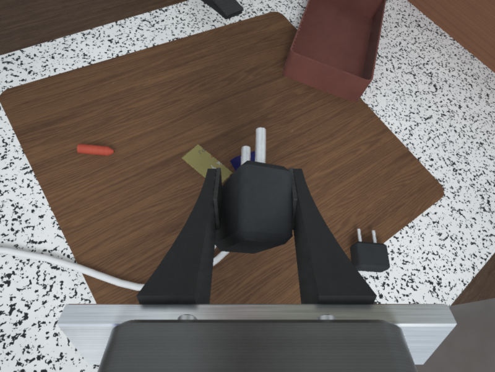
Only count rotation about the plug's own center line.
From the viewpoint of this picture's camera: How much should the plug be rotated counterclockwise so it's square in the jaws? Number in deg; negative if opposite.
20

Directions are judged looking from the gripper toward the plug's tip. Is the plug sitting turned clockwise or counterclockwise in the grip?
Clockwise

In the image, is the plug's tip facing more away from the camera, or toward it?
Away
